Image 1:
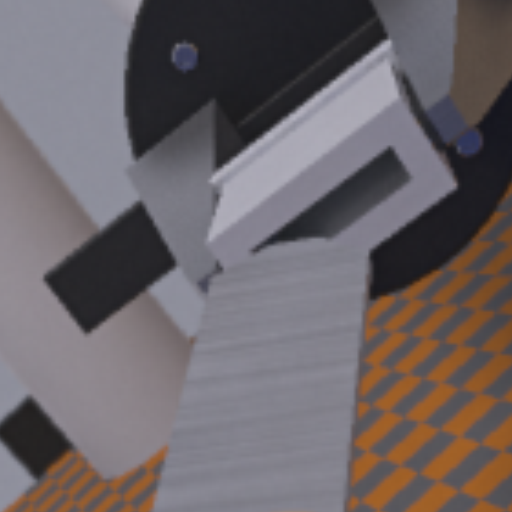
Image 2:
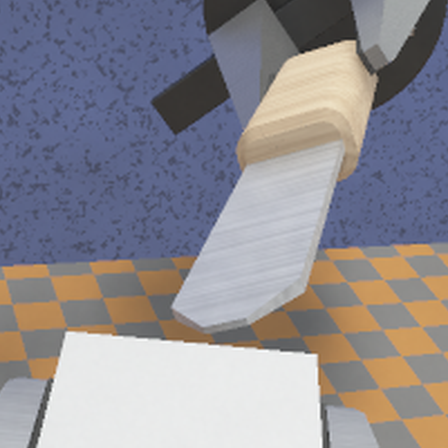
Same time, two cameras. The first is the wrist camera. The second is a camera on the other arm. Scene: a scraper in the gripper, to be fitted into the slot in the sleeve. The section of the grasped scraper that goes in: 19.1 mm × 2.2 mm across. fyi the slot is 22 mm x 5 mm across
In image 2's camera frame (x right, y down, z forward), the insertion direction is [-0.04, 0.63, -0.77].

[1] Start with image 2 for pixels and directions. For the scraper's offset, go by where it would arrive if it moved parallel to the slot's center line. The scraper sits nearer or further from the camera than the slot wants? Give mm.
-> Nearer, 1 mm.
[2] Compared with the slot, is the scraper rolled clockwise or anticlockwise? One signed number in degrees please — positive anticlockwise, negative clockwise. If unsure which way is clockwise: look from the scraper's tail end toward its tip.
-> -25
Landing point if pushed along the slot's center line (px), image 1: (297, 227)
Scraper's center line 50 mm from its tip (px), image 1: (258, 459)
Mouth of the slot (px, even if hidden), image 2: (188, 384)
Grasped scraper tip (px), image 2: (225, 326)
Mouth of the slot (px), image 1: (330, 215)
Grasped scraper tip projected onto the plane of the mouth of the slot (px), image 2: (223, 379)
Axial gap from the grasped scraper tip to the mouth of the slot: 11 mm
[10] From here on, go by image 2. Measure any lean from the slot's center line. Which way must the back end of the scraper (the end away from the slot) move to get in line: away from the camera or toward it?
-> Toward it
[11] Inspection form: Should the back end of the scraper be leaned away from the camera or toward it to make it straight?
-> The back end should be leaned 9° toward the camera.
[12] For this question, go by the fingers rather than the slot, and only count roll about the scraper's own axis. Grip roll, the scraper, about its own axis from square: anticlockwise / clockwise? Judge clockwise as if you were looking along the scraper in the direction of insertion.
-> Anticlockwise
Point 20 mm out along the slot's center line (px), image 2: (196, 291)
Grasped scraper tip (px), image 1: (295, 245)
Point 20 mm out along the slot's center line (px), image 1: (330, 249)
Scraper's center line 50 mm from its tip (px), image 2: (280, 194)
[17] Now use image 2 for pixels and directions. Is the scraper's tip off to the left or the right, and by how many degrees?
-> The left, 10°
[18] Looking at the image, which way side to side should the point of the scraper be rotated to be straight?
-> Right
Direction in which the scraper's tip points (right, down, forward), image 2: [-0.20, 0.49, -0.85]
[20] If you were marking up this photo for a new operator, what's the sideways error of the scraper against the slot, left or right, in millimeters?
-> Right, 4 mm
